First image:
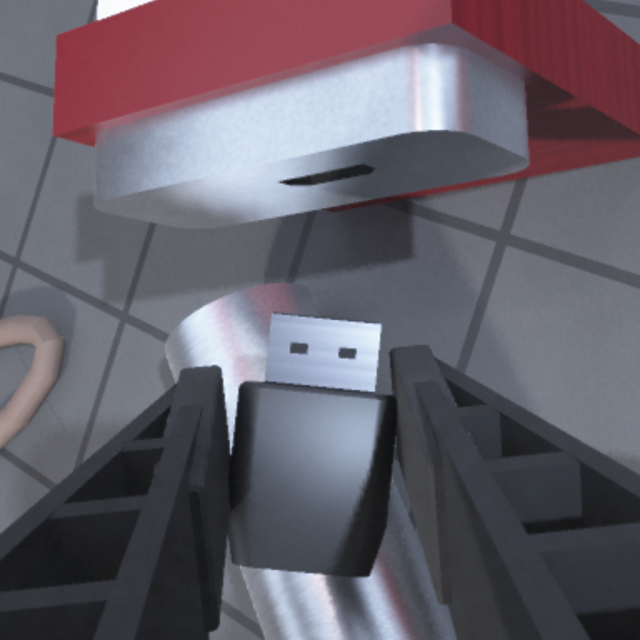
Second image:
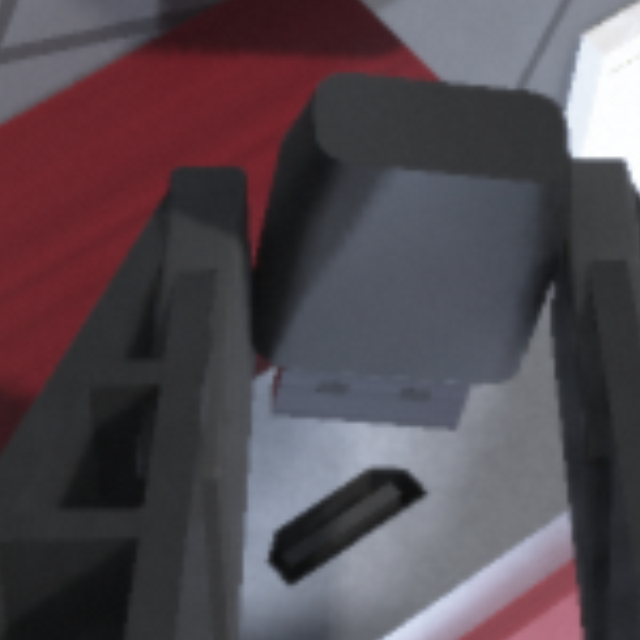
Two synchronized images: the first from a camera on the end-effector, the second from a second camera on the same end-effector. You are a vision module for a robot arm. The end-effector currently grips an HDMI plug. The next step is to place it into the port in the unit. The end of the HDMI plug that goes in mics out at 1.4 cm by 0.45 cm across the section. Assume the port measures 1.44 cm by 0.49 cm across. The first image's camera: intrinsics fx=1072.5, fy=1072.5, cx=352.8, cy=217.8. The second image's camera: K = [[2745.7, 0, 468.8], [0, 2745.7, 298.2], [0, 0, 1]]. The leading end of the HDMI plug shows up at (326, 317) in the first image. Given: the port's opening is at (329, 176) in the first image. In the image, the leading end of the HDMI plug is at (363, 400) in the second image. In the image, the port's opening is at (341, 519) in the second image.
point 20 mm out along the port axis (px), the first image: (332, 326)
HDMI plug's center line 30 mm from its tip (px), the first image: (302, 556)
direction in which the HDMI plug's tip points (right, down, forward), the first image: [0.10, -0.99, 0.14]
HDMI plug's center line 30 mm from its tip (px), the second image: (439, 138)
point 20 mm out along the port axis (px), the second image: (354, 388)
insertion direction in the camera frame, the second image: [-0.09, 0.55, 0.83]
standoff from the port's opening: 19.0 mm
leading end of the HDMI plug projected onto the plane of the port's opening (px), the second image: (350, 523)
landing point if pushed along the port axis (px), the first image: (324, 175)
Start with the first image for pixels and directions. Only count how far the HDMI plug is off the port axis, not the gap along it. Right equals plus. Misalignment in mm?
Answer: -0.7 mm
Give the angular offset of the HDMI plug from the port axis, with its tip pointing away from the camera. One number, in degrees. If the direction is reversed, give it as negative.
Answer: -4.5
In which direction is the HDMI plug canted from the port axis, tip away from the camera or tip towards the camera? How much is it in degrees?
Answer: towards, 4.5°
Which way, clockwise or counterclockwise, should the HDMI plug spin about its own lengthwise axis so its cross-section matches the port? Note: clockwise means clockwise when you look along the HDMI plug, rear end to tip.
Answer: counterclockwise
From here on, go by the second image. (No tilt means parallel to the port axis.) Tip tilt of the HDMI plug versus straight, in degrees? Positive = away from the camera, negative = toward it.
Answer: -5.2°
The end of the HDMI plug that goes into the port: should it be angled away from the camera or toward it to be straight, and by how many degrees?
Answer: Away from the camera, 5.2°
